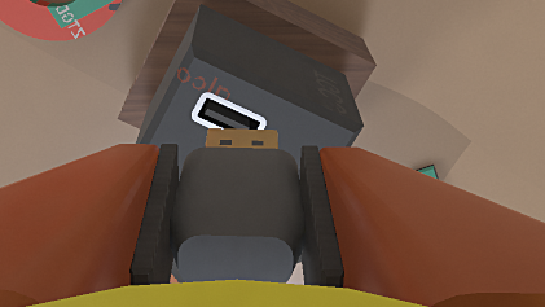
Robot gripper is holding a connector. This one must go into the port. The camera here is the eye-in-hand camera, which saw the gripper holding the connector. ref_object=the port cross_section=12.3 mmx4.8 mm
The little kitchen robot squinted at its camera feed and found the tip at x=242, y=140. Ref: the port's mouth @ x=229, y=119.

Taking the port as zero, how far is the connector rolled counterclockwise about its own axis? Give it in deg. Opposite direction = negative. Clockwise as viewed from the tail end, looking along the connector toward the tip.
26

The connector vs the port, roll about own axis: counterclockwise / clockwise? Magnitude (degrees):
Counterclockwise, 26°

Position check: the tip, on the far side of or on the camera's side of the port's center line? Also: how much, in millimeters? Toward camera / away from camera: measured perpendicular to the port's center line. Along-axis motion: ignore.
Camera's side, 4.8 mm

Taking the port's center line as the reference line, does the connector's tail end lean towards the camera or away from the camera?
Towards

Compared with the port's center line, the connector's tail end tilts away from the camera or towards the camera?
Towards
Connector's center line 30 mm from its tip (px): x=236, y=241
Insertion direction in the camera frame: [-0.01, -0.36, 0.93]
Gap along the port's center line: 17.5 mm
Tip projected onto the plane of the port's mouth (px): x=243, y=98
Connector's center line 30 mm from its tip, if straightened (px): x=240, y=251
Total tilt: 3°
